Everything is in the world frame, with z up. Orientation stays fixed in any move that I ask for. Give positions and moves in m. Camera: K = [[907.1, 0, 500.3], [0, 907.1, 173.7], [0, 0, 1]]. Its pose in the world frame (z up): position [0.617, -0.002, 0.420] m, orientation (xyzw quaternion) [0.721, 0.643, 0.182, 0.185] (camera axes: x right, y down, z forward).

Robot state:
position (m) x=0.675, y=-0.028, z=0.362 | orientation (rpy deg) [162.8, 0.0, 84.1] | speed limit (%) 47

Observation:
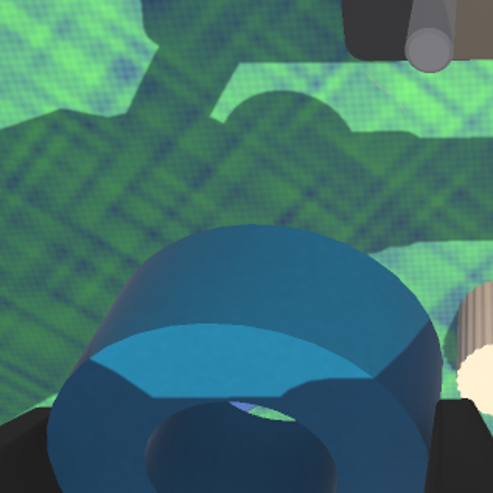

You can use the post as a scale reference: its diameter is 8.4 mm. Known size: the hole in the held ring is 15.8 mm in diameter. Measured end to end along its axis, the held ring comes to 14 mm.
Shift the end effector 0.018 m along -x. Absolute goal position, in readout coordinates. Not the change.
x=0.657, y=-0.028, z=0.362
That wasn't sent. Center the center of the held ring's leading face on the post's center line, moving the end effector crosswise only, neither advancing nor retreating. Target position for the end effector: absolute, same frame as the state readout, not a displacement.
x=0.677, y=-0.017, z=0.362
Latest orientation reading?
[162.8, 0.0, 84.1]
